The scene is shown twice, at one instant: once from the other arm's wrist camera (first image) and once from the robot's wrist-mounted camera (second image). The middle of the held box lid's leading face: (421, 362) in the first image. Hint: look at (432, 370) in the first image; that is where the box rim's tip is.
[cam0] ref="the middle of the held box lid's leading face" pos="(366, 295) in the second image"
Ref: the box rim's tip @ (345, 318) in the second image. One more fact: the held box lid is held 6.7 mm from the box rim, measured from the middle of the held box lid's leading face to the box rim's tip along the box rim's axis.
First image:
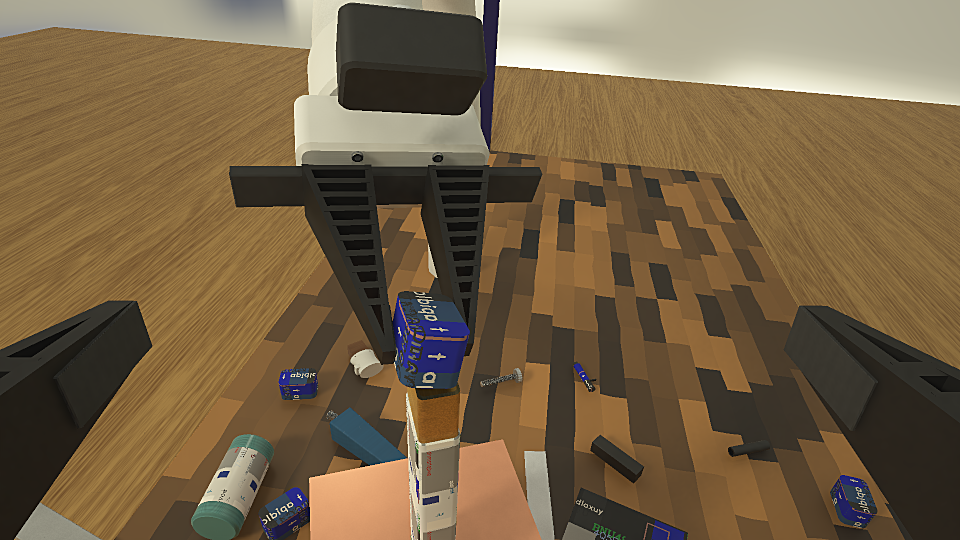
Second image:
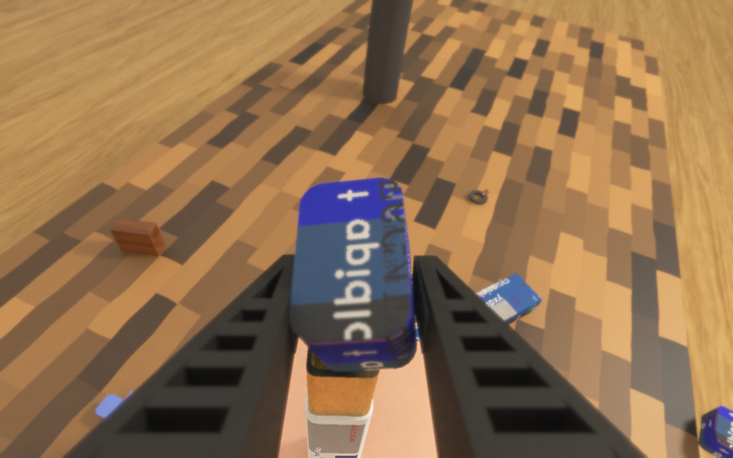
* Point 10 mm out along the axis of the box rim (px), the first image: (432, 350)
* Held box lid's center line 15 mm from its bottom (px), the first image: (429, 325)
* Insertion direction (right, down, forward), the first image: [-0.05, 0.83, 0.55]
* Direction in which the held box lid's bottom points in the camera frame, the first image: [-0.23, 0.92, 0.33]
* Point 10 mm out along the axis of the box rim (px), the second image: (347, 294)
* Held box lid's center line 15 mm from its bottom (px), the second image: (354, 264)
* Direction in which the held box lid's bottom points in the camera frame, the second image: [0.15, 0.53, 0.84]
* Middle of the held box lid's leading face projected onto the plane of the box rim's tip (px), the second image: (364, 311)
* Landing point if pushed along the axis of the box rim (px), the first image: (421, 376)

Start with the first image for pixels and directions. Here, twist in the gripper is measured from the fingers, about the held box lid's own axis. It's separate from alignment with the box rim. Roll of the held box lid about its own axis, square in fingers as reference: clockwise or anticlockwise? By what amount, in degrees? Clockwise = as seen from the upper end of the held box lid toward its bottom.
1 degree anticlockwise

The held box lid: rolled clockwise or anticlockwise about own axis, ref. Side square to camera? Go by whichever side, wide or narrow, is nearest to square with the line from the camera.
Anticlockwise

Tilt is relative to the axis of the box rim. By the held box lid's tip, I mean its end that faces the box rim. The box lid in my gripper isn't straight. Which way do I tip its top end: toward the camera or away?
Toward the camera.

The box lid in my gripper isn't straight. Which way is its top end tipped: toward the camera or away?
Away from the camera.

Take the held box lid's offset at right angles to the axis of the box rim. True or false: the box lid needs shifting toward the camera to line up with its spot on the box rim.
False

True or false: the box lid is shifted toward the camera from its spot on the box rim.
True

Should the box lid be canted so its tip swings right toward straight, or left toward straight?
Right

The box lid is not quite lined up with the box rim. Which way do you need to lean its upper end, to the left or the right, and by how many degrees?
To the left, 11°

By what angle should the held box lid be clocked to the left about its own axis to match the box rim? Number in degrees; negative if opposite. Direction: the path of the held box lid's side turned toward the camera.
0

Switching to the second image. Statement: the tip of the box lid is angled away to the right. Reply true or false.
true

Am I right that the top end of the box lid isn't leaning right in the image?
Yes
